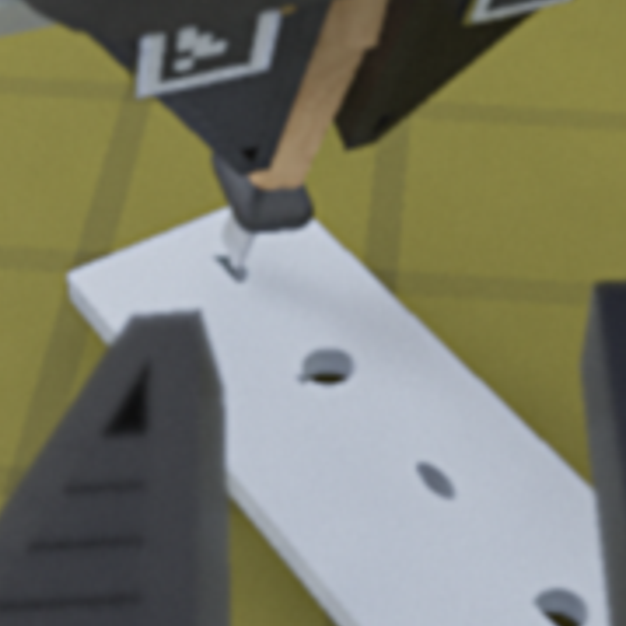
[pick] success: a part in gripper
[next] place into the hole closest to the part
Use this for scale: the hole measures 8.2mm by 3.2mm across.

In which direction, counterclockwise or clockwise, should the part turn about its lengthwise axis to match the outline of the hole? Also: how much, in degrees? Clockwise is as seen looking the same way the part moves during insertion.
Hard to tell from this view: probably between 2.0 degrees counterclockwise and 30.0 degrees counterclockwise. I'd look again from closer, or from another side.
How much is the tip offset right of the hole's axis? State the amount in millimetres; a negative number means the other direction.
+0.1
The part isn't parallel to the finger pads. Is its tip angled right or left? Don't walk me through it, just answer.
Left
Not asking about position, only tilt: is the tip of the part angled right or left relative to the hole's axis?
Left
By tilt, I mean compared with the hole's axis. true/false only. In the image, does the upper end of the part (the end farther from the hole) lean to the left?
false
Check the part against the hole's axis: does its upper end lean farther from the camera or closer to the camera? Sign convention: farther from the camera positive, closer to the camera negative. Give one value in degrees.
-9.5
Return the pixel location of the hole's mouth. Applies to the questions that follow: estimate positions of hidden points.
[233, 266]
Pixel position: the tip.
[233, 251]
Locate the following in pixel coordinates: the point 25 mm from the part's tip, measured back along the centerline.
[278, 148]
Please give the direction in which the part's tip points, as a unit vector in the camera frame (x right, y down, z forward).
[-0.34, 0.52, 0.78]
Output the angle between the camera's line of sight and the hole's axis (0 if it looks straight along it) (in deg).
48.7
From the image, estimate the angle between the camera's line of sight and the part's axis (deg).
43.1
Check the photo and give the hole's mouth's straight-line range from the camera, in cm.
25.1 cm
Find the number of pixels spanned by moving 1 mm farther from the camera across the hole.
4.0
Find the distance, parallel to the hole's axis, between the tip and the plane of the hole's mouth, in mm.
3.1 mm
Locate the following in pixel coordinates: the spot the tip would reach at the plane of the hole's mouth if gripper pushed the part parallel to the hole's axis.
[234, 265]
